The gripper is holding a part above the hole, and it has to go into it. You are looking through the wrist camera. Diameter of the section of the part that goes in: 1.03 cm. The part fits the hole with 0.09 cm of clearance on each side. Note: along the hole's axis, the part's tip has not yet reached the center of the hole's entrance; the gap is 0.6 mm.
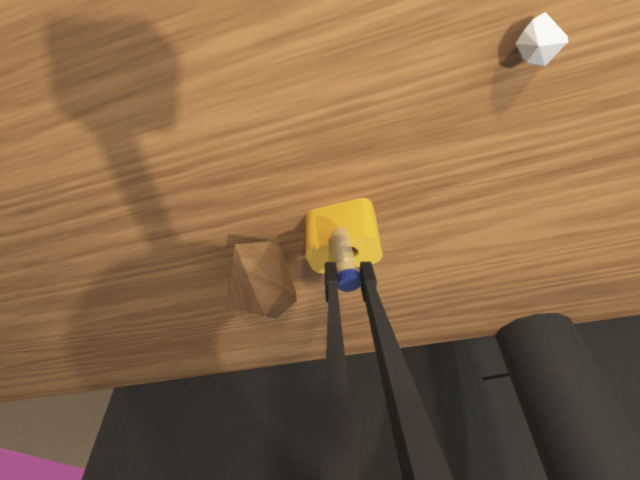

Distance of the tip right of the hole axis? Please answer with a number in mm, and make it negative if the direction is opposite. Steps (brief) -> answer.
Tip at (339, 233), hole at (347, 253)
Gap along the axis ≈ 0.6 mm
Pushed straight in, it lands at (338, 232)
Its miss has a component of 7.0 px left
Scale that way ≈ 1.67 px/mm
Offset = 7.0 / 1.67 = 4.2 mm
So: -4.2
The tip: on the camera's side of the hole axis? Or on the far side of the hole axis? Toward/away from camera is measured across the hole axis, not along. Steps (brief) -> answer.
Tip at (339, 233), hole at (347, 253)
Gap along the axis ≈ 0.6 mm
Pushed straight in, it lands at (338, 232)
Its miss has a component of 21.9 px towards the camera
Scale that way ≈ 1.09 px/mm
Offset = 21.9 / 1.09 = 20.1 mm
So: camera's side
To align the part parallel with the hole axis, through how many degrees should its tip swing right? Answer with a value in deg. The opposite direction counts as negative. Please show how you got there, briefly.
Tip at (339, 233)
30 mm back along its center line: (347, 274)
If it were straight, that would be at (342, 275)
The difference has a component of 5.4 px right
At about 1.92 px/mm, that's 5.4 / 1.92 = 2.8 mm
Its tail end leans asin(2.8 / 30) = 5° that way, so its tip points left
So: 5
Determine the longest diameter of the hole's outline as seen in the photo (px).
20
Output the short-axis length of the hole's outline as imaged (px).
12
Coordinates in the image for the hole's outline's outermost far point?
(348, 259)
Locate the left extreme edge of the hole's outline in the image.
(338, 254)
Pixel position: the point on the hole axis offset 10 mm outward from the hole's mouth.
(349, 266)
